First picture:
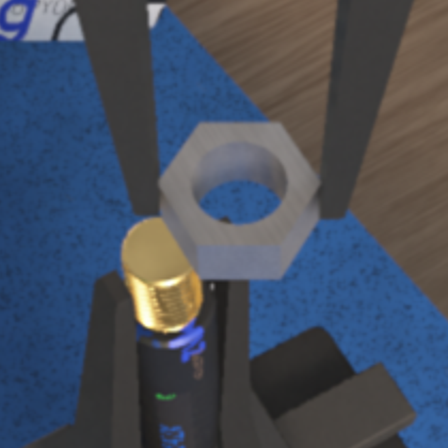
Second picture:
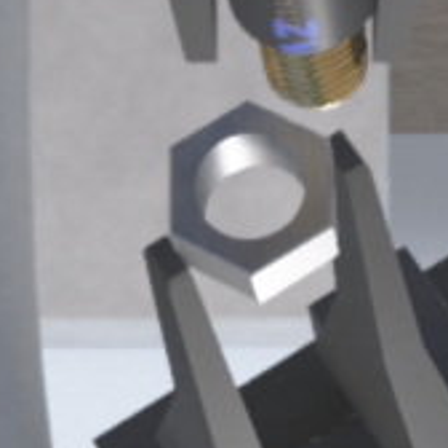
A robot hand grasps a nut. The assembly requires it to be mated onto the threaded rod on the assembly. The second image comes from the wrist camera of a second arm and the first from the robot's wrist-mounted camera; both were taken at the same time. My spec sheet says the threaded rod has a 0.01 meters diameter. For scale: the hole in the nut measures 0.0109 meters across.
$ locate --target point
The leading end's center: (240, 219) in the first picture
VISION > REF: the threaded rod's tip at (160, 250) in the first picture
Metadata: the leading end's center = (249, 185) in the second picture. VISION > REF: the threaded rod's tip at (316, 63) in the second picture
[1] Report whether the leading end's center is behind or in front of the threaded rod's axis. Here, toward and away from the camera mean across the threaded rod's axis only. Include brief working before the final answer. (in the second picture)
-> The second picture: leading end at (249, 185), threaded rod at (316, 63)
The first picture: leading end at (240, 219), threaded rod at (160, 250)
Let g be the gap along the axis, d the offset away from the second picture's camera, and s the offset to the right in the second picture
s ≈ -8.7 mm
In the second picture it looks 10.7 mm out along the axis: 0.45 g - 0.89 d - 0.05 s = 10.7
In the first picture it looks 2.5 mm out along the axis: 0.44 g + 0.87 d - 0.2 s = 2.5
Solving: g = 12.3 mm, d = -5.3 mm
Final answer: in front

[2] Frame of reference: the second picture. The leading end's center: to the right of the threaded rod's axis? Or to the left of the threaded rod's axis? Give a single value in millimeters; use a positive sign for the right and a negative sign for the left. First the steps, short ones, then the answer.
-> Leading end at (249, 185), threaded rod at (316, 63)
Gap along the axis ≈ 12.2 mm
Pushed straight on, it lands at (235, 134)
Its miss has a component of 94.1 px to the left
Scale that way ≈ 10.77 px/mm
Offset = 94.1 / 10.77 = 8.7 mm
Final answer: -8.7

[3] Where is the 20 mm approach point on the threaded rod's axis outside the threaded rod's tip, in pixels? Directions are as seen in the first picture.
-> (151, 172)

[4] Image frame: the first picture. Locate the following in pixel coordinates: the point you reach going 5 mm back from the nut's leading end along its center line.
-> (239, 198)

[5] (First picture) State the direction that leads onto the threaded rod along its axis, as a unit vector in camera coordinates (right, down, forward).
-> [0.00, 0.46, 0.89]

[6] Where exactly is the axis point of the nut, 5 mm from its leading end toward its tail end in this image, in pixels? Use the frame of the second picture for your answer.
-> (254, 203)

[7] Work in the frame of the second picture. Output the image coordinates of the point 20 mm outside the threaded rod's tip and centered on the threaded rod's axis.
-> (330, 149)

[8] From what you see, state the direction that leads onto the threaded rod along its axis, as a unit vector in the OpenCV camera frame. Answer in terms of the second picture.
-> [-0.09, -0.44, -0.90]

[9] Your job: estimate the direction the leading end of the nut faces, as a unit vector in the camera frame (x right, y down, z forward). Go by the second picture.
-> [-0.08, -0.40, -0.91]

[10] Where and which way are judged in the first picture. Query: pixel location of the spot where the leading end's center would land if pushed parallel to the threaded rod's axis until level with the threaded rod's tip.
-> (240, 265)

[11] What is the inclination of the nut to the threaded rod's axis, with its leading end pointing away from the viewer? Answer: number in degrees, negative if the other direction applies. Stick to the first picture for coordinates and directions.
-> -2

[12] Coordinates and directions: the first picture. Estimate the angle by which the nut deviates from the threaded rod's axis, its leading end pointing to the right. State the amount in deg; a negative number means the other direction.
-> 1

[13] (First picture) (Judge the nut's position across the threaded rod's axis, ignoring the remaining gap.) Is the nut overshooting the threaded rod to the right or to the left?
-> right

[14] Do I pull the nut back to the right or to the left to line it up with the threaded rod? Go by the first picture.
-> left
